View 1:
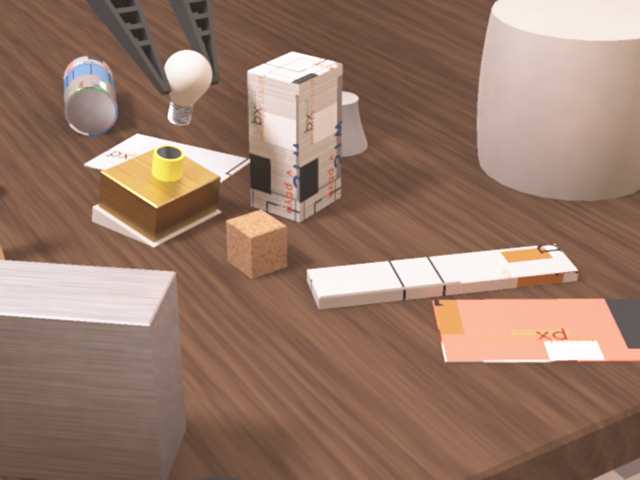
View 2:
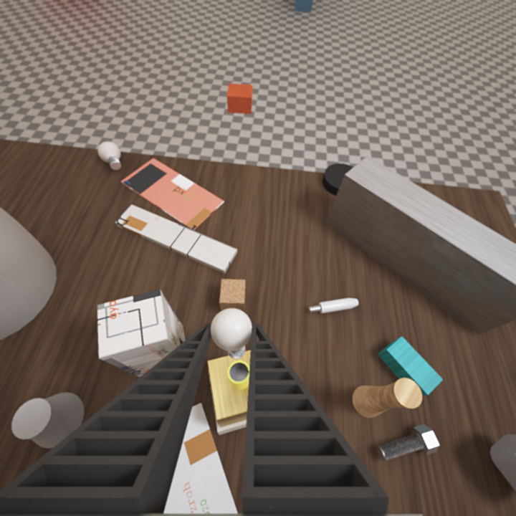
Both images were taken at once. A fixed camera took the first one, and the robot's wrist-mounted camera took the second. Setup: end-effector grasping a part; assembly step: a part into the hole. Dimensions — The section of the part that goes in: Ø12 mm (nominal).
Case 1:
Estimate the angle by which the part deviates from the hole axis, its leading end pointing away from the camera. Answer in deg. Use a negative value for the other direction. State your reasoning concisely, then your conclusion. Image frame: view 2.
Leading end at (236, 350)
30 mm back along its center line: (230, 326)
If it were straight, that would be at (233, 328)
The difference has a component of 3.4 px farther from the camera
At about 1.56 px/mm, that's 3.4 / 1.56 = 2.2 mm
Its back end leans asin(2.2 / 30) = 4° that way, so its leading end points closer to the camera
=> -4

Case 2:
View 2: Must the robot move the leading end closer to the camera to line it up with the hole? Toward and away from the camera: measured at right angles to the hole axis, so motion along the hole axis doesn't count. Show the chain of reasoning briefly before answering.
View 2: leading end at (236, 350), hole at (238, 371)
View 1: leading end at (178, 119), hole at (169, 152)
Let g be the gap along the axis, d the offset away from view 2's camera, and s the offset to the right in view 2
s ≈ 0.7 mm
In view 2 it looks 12.9 mm out along the axis: 0.35 g + 0.94 d = 12.9
In view 1 it looks 17.2 mm out along the axis: 0.85 g - 0.37 d - 0.37 s = 17.2
Solving: g = 22.8 mm, d = 5.2 mm
=> yes
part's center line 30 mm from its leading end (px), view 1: (188, 68)
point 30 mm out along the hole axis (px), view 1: (174, 102)
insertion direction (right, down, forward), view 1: [-0.16, 0.81, 0.57]
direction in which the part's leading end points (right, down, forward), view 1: [-0.24, 0.78, 0.58]
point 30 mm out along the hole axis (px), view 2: (236, 354)
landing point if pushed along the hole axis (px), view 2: (238, 364)
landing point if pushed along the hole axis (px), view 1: (175, 157)

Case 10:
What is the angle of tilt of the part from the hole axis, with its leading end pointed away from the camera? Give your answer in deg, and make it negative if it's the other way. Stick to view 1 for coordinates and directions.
+1

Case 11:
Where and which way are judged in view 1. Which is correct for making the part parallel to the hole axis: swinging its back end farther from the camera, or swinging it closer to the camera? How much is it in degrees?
farther, 1°

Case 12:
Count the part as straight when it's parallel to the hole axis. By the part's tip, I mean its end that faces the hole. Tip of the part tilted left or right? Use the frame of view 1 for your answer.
Left

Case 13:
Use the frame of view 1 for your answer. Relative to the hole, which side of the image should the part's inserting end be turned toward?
Right
